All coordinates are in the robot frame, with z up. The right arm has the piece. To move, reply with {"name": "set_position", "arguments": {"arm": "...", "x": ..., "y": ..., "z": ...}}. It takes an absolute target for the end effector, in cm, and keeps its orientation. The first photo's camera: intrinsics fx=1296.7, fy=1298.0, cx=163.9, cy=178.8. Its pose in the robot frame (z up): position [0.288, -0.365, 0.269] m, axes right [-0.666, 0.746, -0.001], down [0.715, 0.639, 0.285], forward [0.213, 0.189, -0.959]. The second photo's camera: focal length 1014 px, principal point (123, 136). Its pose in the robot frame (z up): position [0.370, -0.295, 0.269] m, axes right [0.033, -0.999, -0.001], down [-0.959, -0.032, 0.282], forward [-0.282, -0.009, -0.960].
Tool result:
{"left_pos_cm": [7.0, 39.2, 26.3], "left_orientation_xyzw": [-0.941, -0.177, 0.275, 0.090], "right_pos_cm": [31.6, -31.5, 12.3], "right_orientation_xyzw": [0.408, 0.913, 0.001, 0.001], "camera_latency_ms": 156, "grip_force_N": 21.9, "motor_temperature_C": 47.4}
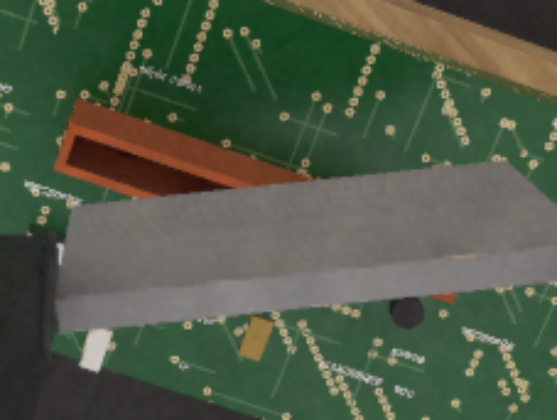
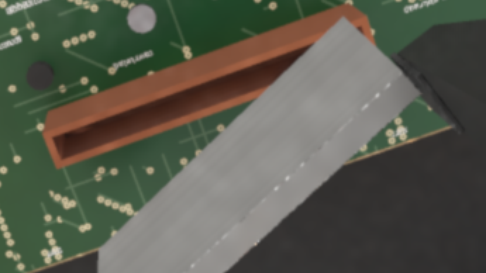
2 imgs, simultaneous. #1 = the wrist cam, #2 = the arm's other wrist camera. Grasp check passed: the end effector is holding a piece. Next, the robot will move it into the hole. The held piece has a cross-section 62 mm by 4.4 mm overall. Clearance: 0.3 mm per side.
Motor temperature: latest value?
47.4 C
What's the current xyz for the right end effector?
[31.6, -31.5, 12.3]
